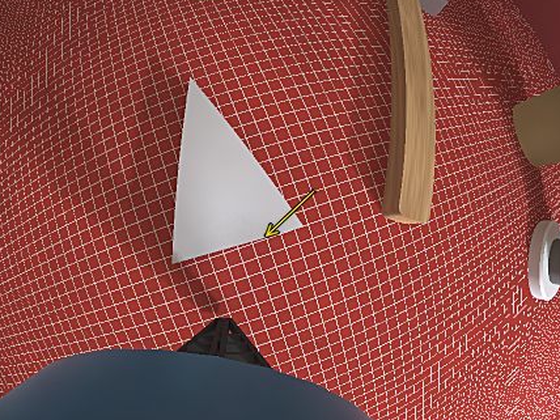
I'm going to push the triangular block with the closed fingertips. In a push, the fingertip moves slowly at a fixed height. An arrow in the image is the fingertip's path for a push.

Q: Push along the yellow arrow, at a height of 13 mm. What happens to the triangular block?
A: It slides, and turns clockwise by about 25° (seen from above).
